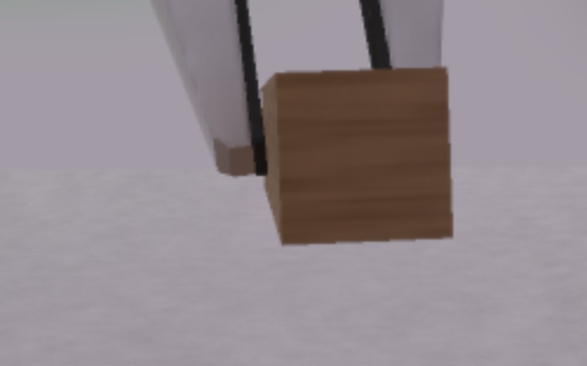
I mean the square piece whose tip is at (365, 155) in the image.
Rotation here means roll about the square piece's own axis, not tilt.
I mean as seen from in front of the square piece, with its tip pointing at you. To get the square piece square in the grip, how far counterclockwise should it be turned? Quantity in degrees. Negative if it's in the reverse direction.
4

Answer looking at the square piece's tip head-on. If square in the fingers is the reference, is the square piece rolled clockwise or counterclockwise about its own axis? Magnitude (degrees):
clockwise, 4°
